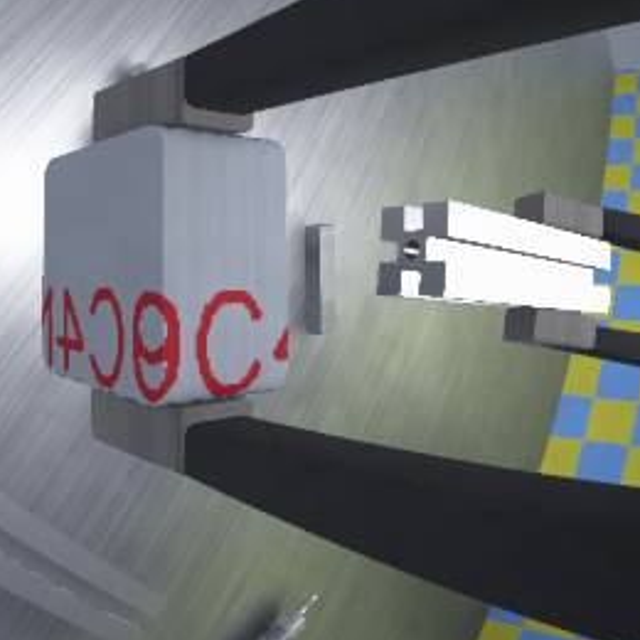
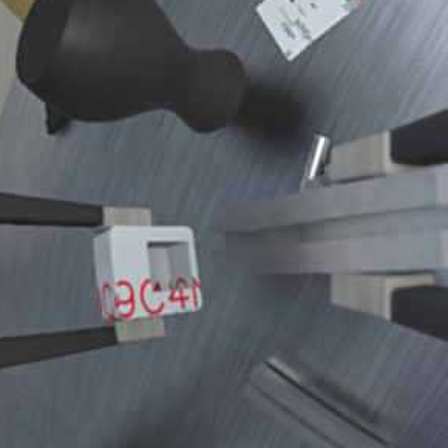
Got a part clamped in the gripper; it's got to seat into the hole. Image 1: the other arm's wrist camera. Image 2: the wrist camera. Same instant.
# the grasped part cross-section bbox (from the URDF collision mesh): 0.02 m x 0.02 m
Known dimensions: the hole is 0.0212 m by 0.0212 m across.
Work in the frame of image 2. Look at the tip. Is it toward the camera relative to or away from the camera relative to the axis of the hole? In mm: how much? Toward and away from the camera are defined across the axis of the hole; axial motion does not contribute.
5.4 mm toward

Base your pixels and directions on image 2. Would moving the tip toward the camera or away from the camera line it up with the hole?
away
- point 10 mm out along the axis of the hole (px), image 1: [233, 257]
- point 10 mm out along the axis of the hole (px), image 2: [181, 262]
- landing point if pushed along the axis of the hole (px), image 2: [158, 263]
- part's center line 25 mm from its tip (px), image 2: [286, 236]

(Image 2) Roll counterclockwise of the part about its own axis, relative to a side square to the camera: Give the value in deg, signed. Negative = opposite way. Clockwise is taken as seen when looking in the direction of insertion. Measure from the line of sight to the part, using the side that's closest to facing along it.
-3.1
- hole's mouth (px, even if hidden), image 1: [187, 256]

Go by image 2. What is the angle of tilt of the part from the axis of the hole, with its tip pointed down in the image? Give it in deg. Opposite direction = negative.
-6.0
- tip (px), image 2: [235, 241]
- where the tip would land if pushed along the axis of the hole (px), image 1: [206, 248]
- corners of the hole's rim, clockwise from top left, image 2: [146, 241], [187, 240], [193, 288], [152, 292]

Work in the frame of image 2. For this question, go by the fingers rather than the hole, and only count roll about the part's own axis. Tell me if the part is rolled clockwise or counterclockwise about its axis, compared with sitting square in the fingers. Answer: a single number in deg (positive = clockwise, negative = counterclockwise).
-0.2
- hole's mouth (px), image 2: [170, 265]

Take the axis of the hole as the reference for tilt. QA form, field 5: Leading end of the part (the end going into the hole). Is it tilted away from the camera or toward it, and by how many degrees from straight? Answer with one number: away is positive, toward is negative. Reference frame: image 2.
3.8°

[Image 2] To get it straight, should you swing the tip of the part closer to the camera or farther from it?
closer

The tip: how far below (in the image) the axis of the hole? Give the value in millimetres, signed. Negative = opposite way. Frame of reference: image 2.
-2.3

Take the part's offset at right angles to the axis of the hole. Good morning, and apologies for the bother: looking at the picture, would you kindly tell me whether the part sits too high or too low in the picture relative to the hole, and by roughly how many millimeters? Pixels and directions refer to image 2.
Too high, by 2.3 mm
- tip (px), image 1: [412, 249]

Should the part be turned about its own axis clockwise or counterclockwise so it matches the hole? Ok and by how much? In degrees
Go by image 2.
0.2° counterclockwise
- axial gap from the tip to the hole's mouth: 54.8 mm
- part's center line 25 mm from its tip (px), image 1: [478, 261]

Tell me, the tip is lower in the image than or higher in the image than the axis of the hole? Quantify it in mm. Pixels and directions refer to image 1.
1.4 mm higher

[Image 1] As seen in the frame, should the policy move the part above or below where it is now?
Below

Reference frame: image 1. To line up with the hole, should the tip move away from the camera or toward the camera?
away

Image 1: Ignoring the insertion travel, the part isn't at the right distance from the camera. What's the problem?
It's too close to the camera.
